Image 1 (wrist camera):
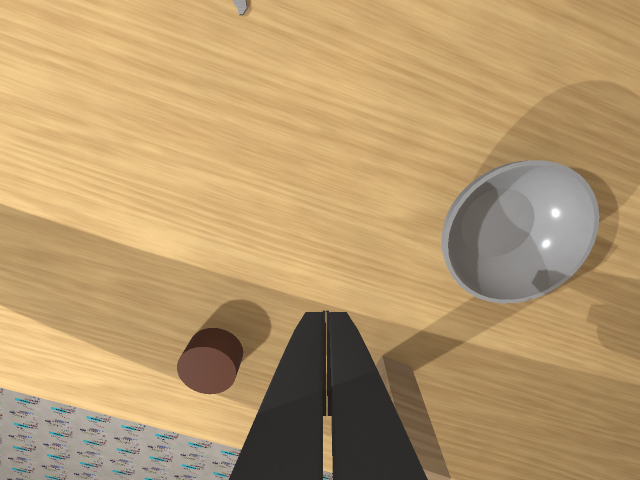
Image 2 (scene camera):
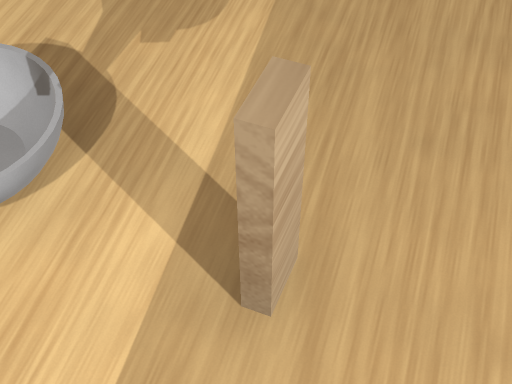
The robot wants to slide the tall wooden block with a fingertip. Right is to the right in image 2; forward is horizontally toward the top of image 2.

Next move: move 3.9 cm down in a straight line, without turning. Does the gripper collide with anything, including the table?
No
